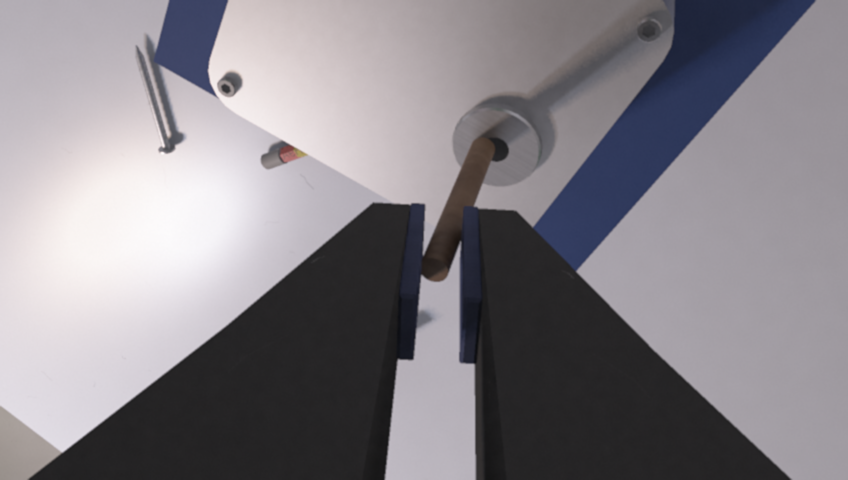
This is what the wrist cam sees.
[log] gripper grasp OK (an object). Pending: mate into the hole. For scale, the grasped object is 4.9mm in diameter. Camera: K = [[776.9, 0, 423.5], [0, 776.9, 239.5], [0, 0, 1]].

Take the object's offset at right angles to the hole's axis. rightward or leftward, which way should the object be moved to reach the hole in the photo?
rightward
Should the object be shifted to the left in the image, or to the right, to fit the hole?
It should be shifted to the right.
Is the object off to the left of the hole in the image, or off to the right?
It's off to the left.
